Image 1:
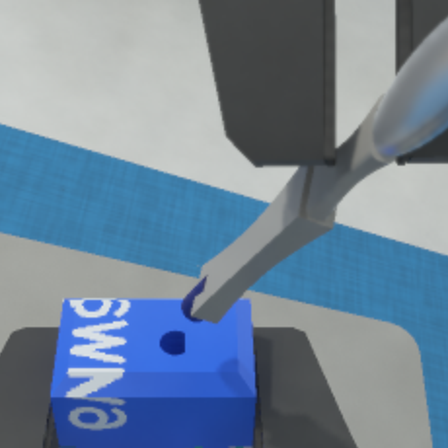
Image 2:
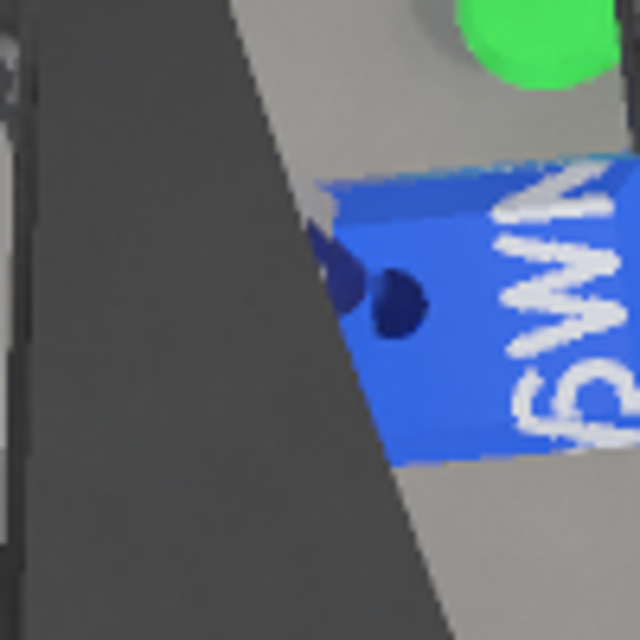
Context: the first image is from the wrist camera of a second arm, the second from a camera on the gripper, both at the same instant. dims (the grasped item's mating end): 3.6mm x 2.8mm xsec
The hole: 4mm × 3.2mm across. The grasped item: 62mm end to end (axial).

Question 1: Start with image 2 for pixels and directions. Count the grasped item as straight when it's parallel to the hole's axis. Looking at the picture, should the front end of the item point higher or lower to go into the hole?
higher

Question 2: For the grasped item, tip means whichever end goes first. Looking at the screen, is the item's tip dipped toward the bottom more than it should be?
Yes

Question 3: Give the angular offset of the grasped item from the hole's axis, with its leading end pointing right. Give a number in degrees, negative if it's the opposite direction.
19.4

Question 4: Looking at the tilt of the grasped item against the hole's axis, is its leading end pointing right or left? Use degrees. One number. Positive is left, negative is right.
-19.4

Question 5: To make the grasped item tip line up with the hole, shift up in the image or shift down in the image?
down

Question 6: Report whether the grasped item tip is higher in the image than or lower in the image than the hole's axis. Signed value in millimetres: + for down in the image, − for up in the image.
-1.6

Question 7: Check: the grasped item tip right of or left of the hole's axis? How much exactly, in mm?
left, 2.7 mm
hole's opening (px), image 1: (175, 342)
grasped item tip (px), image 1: (195, 308)
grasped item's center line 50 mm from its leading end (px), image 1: (407, 109)
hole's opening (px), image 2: (392, 304)
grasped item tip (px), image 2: (339, 286)
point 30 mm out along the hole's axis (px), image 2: (381, 352)
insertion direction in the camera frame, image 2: [0.13, 0.11, 0.99]
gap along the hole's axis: 8.8 mm
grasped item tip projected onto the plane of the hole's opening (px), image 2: (344, 275)
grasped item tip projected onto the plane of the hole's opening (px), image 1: (195, 354)
